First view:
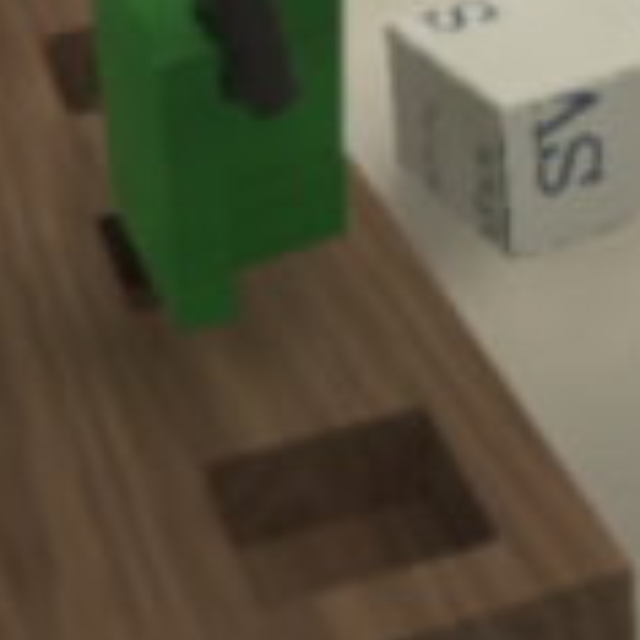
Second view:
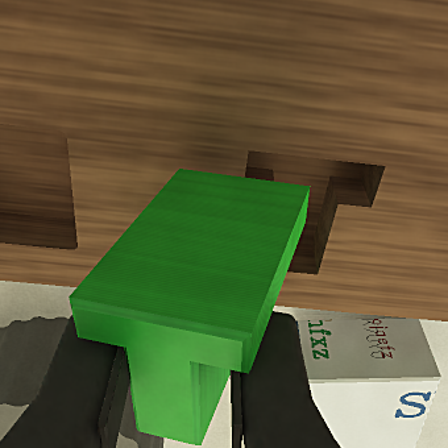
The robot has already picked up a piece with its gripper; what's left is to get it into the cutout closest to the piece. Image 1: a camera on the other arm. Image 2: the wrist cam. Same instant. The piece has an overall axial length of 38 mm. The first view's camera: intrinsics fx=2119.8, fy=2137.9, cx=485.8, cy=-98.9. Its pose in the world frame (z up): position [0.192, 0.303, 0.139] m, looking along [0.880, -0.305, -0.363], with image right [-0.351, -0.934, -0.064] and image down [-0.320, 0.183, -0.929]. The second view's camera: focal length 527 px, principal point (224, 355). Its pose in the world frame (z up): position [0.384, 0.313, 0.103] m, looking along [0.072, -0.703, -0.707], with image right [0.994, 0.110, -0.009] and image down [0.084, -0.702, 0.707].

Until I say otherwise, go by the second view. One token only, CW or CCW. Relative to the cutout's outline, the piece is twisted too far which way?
CCW
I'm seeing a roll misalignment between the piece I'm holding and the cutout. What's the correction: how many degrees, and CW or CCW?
6° CW
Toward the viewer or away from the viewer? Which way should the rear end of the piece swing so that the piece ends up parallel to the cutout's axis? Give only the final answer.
Away
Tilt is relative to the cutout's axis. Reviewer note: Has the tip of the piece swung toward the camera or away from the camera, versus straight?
The tip has swung 5° away from the camera.
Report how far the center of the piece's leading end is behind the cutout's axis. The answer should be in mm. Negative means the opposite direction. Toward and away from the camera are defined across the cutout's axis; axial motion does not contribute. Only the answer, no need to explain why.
-2.0
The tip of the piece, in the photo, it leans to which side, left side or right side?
right
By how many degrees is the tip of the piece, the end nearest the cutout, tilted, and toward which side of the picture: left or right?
15° to the right
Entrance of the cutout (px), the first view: (212, 240)
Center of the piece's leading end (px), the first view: (239, 241)
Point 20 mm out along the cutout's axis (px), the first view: (192, 81)
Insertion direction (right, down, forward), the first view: [0.06, 0.93, 0.36]
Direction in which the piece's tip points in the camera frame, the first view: [-0.03, 0.80, 0.60]
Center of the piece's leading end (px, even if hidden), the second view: (242, 234)
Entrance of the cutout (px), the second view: (302, 220)
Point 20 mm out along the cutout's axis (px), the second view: (315, 288)
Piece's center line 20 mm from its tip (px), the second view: (206, 301)
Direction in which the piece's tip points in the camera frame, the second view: [0.28, -0.65, 0.71]
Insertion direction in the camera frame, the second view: [0.01, -0.71, 0.71]
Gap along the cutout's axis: 5.4 mm
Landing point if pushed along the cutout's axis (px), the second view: (241, 218)
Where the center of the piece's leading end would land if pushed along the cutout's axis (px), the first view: (244, 284)
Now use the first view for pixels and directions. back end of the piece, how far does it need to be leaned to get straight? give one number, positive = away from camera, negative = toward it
+16°
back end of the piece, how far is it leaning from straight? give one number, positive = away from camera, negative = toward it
-16°
